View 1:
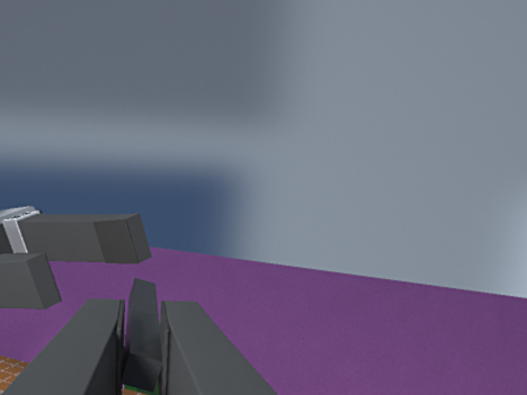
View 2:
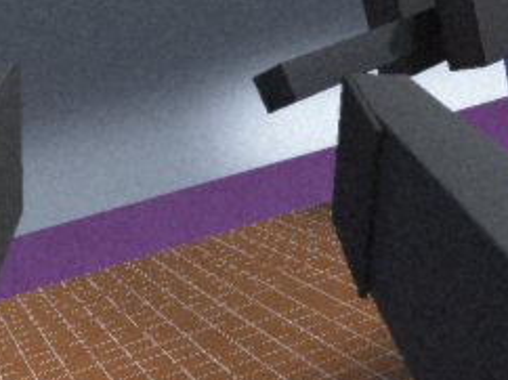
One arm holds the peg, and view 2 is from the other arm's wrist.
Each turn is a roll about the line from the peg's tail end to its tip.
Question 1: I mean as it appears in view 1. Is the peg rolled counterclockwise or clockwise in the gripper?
clockwise
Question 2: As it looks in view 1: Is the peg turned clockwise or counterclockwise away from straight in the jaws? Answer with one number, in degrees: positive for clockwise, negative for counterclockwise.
15
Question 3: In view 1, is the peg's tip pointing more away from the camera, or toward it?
away
